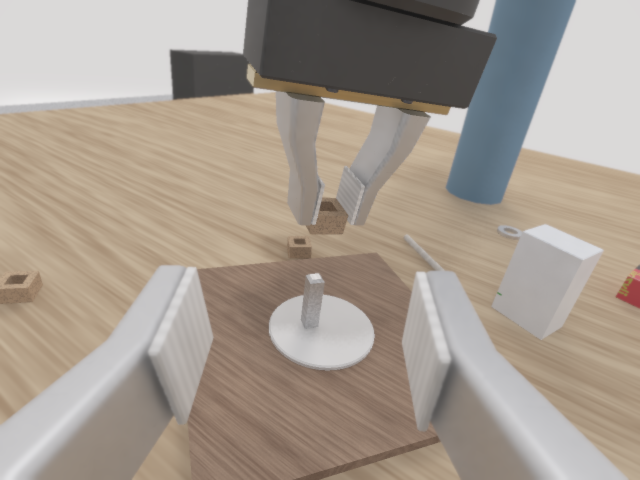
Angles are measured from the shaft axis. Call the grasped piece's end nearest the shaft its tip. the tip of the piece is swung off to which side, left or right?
left
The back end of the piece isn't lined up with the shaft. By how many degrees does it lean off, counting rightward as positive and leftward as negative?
+6°
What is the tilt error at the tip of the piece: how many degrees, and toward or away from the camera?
4° away from the camera
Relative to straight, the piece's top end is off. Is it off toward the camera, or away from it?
toward
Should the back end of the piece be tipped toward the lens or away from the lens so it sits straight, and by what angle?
Away from the lens, 4°
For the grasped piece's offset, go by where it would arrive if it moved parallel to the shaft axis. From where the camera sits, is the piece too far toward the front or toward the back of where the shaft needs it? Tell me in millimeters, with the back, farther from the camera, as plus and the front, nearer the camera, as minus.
+1.6 mm
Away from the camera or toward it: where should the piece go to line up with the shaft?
Toward it
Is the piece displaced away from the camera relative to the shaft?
Yes
